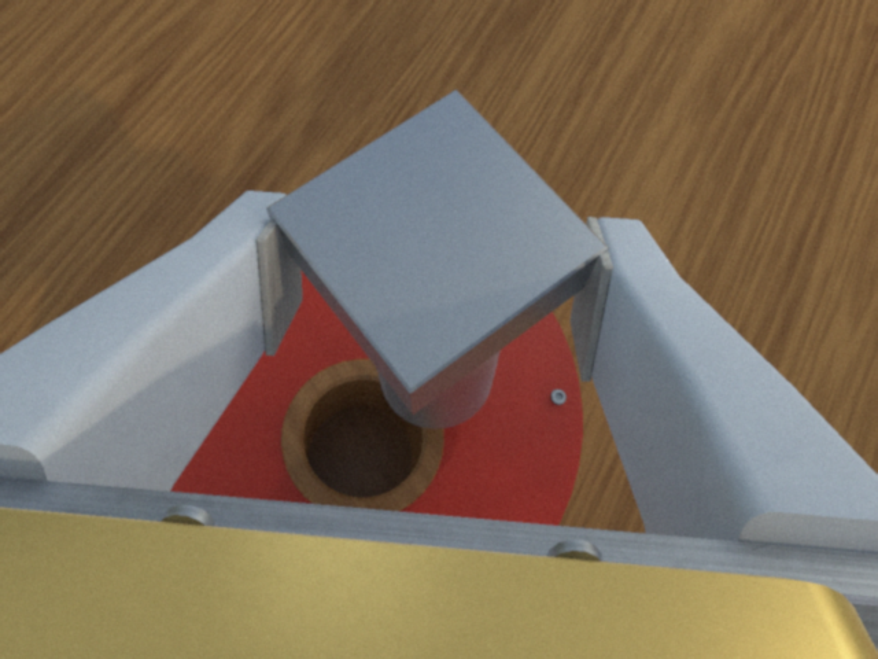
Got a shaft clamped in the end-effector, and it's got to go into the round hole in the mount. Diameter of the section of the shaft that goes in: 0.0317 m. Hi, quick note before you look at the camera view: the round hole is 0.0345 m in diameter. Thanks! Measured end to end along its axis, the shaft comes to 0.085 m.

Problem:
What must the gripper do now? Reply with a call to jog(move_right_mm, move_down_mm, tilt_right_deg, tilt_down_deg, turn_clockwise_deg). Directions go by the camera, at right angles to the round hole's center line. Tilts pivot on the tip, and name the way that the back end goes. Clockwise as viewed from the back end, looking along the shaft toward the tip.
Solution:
jog(-19.6, 15.6, 8, 1, 0)
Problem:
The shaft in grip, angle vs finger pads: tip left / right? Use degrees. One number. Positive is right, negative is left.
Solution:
0
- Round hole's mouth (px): [364, 436]
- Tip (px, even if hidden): [436, 375]
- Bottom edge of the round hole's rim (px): [361, 497]
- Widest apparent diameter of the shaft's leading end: 97 px
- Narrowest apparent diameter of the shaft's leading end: 92 px
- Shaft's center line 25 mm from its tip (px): [436, 345]
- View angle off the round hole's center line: 12°
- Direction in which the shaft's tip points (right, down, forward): [0.00, 0.36, 0.93]
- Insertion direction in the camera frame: [-0.13, 0.34, 0.93]
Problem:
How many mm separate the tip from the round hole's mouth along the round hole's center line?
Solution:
Can't tell exactly when looking along the axis: about 5 to 27 mm. A side view would settle it.
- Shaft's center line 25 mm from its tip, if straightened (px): [449, 347]
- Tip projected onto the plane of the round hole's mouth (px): [431, 386]
